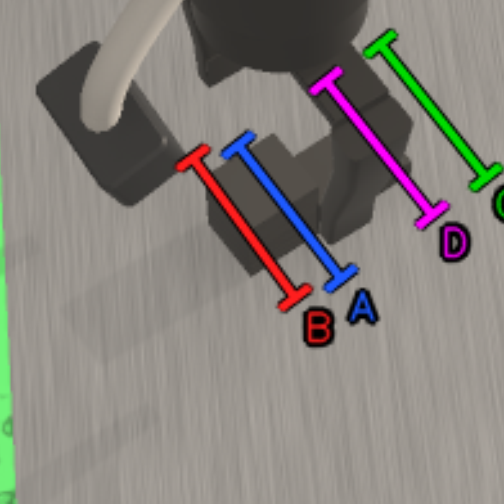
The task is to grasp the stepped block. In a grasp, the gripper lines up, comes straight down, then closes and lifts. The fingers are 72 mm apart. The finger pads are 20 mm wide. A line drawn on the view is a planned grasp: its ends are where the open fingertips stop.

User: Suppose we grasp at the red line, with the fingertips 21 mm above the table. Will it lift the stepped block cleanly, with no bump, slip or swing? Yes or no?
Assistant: Yes
